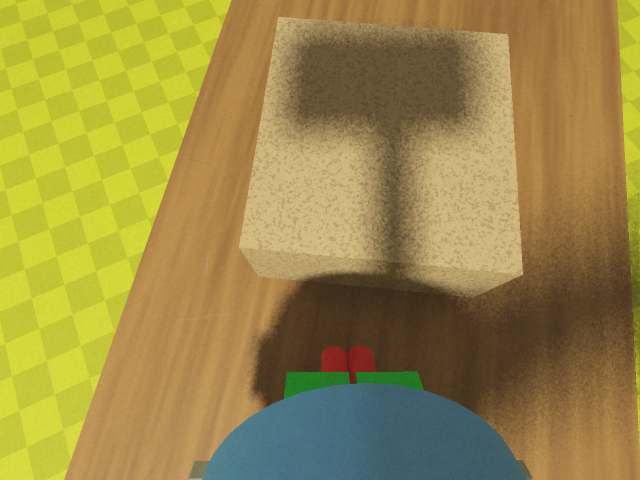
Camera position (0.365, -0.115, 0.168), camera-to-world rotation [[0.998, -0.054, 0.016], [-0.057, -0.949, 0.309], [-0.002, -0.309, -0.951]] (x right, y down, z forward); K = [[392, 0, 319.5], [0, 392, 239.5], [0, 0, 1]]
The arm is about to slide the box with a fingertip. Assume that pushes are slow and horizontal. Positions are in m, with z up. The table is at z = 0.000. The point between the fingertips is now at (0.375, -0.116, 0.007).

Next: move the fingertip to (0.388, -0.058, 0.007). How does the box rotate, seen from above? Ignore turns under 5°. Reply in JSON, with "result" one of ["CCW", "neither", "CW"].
{"result": "neither"}

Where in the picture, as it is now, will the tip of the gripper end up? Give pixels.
(365, 226)
